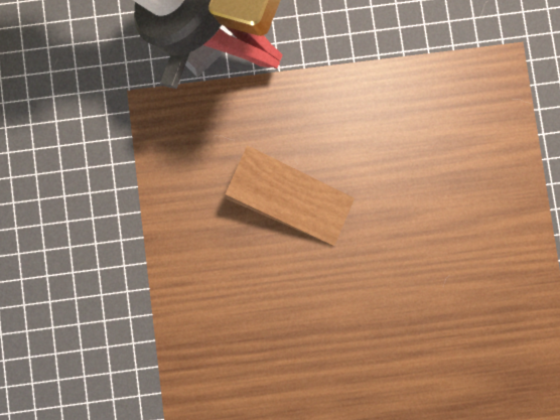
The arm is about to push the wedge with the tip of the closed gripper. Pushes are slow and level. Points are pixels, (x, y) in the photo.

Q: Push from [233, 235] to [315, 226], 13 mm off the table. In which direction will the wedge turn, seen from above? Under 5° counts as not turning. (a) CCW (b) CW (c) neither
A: a
